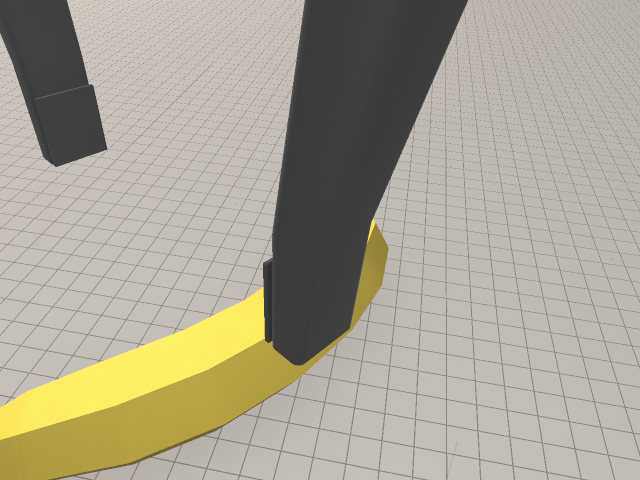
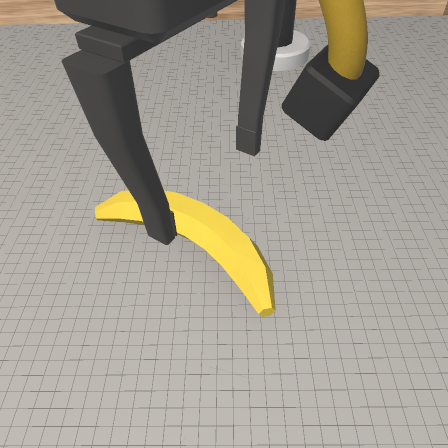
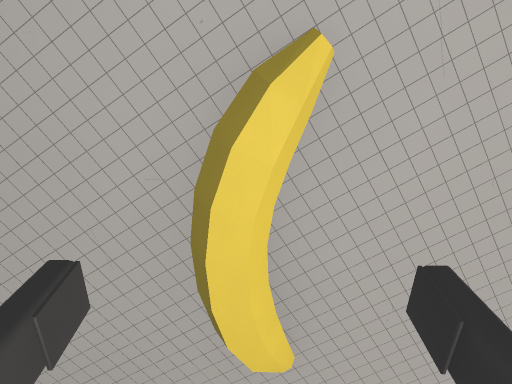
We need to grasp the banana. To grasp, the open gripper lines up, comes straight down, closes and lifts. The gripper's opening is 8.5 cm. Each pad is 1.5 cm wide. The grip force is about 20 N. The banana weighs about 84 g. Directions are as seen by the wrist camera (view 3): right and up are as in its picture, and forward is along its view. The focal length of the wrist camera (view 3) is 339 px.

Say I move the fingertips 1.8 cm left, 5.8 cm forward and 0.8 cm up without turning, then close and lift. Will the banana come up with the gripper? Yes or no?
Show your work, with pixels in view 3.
Open fingertips: [112, 228] and [309, 231]
Their height above the table: 0.9 cm
Way in: clear.
The fingers overlap it by 2.0 cm from their tips.
Width at the pads: 3.3 cm
Once gripped, the pads press on it head-on.
Weight: about 84 g
Center of mass: [246, 243], 0.8 cm horizontally from the middle of where it's gripped
The pads can hold that.
Answer: Yes

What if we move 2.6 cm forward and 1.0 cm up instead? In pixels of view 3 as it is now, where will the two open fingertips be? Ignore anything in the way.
[124, 233] and [376, 237]

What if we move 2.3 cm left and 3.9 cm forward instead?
[75, 256] and [302, 259]

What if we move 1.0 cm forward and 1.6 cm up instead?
[103, 220] and [395, 225]

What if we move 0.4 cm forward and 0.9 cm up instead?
[92, 248] and [404, 253]

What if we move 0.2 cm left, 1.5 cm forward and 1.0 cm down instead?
[105, 304] and [382, 307]

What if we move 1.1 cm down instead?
[85, 325] and [411, 328]
